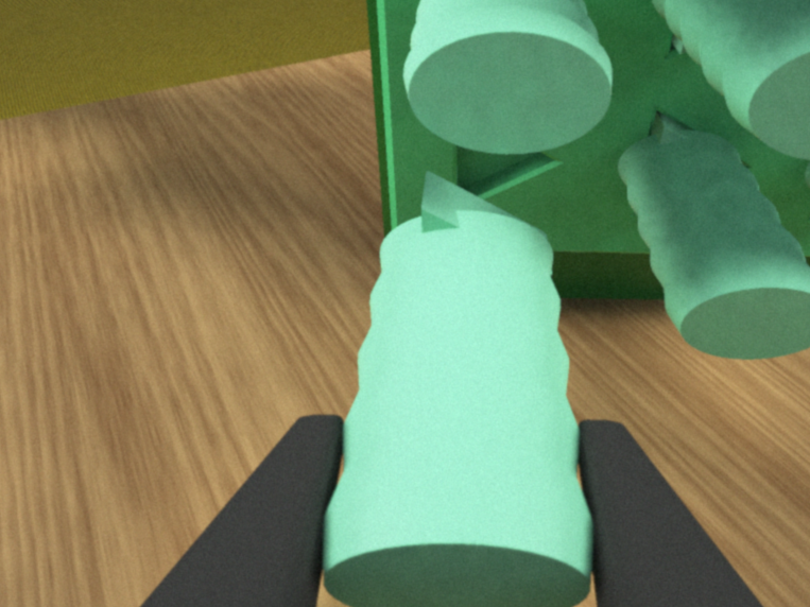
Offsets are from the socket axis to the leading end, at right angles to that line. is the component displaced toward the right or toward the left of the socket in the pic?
toward the left
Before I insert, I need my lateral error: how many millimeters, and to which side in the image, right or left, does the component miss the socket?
3.4 mm, left
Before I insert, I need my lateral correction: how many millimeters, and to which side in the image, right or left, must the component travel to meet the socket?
3.4 mm, right
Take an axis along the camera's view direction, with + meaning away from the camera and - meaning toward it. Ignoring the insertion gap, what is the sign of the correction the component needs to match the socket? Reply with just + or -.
+
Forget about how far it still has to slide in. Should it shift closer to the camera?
No
